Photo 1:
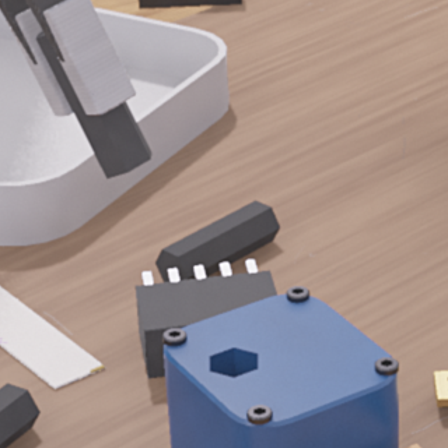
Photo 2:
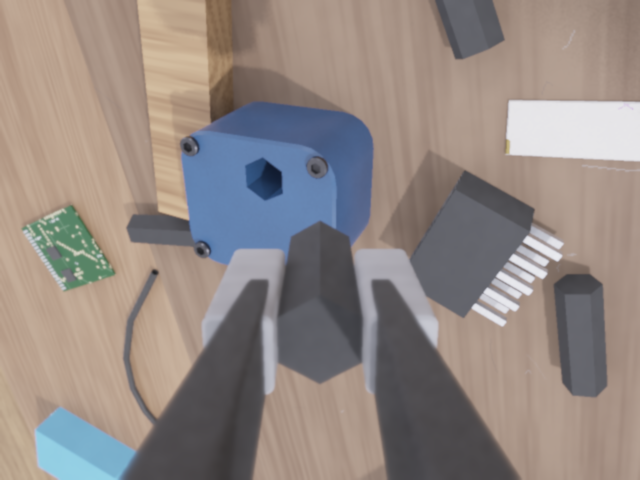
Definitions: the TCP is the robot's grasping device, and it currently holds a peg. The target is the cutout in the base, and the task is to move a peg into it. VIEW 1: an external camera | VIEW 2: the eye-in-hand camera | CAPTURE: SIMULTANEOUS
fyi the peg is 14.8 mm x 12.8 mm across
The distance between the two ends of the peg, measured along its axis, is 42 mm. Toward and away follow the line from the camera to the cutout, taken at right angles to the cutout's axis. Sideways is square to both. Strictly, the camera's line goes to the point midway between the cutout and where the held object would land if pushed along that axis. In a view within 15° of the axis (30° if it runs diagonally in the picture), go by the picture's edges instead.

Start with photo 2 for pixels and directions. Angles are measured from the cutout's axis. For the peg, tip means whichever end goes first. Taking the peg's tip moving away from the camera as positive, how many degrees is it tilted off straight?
25°

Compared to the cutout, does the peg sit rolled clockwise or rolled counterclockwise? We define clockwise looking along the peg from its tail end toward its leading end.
counterclockwise

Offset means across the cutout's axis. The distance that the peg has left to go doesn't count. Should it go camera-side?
No.

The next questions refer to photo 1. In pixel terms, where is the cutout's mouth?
(233, 362)

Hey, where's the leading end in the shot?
(129, 166)

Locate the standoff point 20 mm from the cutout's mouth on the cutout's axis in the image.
(230, 298)

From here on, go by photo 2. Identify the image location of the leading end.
(320, 252)

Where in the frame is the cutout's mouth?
(263, 179)

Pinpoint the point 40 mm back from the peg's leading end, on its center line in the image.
(320, 334)

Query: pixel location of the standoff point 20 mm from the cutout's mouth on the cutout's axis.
(231, 205)

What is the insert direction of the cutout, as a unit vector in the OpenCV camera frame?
[0.39, -0.46, 0.80]

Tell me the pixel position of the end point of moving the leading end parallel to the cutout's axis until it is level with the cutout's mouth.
(381, 177)

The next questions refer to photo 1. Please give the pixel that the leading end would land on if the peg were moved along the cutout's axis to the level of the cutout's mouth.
(141, 308)

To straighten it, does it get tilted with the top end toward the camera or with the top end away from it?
Top toward

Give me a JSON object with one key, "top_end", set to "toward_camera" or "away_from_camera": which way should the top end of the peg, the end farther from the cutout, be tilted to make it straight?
{"top_end": "toward_camera"}

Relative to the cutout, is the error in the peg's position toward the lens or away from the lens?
Away from the lens

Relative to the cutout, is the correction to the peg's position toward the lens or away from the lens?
Toward the lens
